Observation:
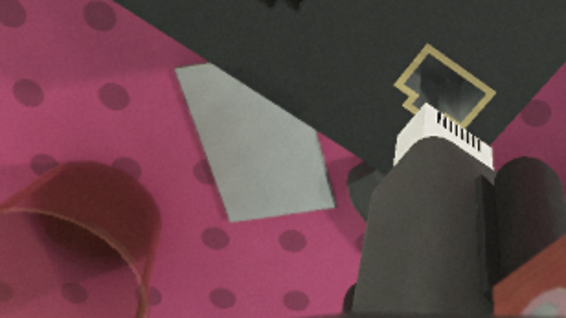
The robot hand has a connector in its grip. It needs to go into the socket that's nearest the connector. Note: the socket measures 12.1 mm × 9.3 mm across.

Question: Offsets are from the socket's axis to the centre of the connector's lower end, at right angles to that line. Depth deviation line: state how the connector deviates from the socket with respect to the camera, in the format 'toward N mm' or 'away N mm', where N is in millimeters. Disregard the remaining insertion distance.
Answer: toward 2.1 mm
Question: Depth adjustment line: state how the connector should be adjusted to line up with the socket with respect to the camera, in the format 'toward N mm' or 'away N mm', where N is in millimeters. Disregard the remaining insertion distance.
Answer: away 2.1 mm
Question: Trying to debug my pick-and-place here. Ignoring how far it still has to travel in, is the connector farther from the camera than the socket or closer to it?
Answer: Closer
